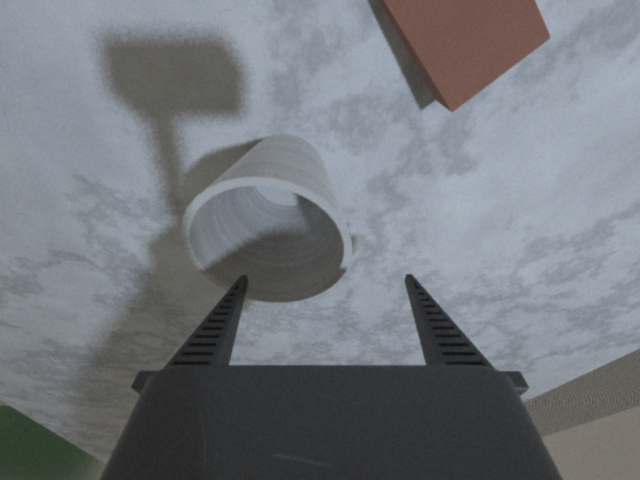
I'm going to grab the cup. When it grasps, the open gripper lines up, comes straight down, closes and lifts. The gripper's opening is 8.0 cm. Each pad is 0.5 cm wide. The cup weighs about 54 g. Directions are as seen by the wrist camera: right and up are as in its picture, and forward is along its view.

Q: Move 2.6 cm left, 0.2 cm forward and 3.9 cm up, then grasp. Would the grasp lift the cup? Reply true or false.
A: true
